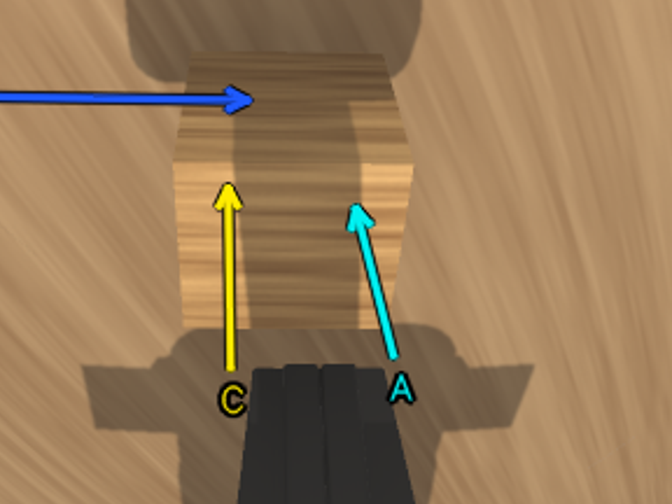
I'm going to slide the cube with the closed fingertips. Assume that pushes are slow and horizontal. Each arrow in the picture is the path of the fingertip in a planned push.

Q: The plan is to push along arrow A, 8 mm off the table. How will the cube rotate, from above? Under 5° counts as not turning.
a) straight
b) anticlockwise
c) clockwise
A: b
